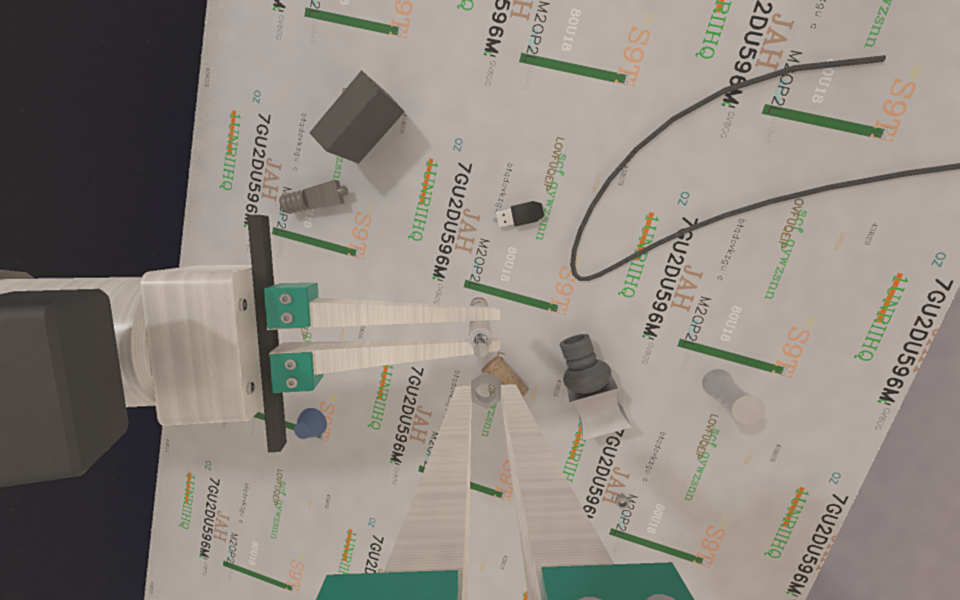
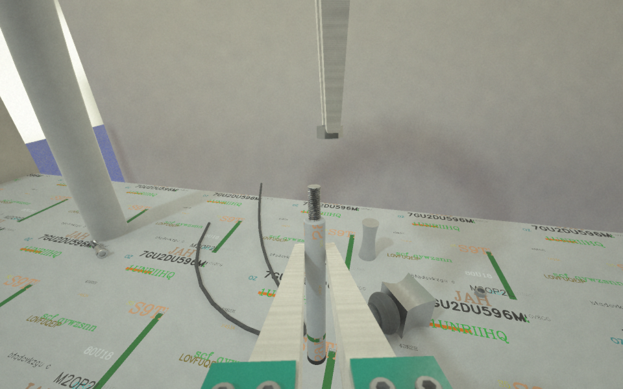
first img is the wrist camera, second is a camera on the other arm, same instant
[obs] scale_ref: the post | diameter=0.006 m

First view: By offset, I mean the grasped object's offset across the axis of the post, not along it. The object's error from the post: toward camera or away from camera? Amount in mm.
Away from camera, 7 mm.

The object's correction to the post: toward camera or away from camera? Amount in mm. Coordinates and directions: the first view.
Toward camera, 7 mm.

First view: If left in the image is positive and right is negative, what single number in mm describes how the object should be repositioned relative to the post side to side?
+1 mm

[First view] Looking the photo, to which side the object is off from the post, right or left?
Right
